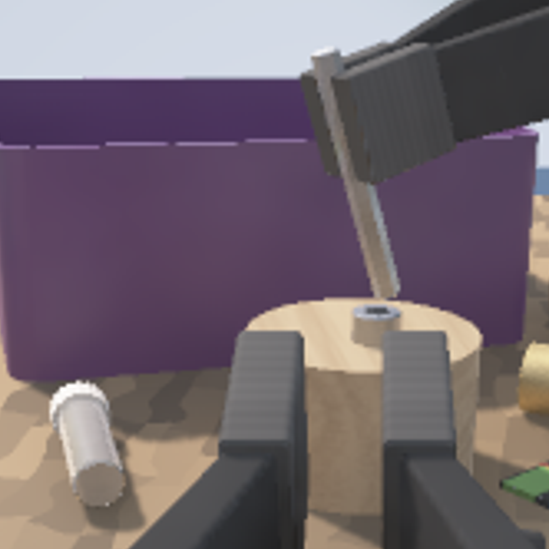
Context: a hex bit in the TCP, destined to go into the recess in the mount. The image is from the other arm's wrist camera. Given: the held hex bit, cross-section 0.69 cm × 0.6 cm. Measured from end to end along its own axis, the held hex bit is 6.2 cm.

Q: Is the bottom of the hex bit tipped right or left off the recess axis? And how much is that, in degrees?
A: Right, 16 degrees

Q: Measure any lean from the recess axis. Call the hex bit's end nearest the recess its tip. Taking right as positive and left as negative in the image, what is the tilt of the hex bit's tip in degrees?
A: 16°

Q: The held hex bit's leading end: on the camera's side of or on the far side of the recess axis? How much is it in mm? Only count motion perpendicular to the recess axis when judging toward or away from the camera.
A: Unclear from this view: probably between 9.0 mm to the camera's side and 3.0 mm to the far side. I'd look again from closer, or from another side.

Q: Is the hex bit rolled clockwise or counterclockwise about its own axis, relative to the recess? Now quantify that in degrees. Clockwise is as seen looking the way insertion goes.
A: Hard to tell from this view: somewhere between 22 degrees clockwise and 34 degrees counterclockwise. I'd look again from closer, or from another side.

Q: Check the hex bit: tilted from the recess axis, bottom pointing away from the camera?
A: Yes

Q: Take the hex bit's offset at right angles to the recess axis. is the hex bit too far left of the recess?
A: no

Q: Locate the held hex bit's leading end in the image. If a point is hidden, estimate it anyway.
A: x=388, y=294

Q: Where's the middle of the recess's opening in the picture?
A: x=377, y=311

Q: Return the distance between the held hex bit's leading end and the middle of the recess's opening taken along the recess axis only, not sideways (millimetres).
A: 4.2 mm

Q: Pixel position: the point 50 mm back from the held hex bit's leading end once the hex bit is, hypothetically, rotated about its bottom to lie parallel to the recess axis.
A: x=395, y=92
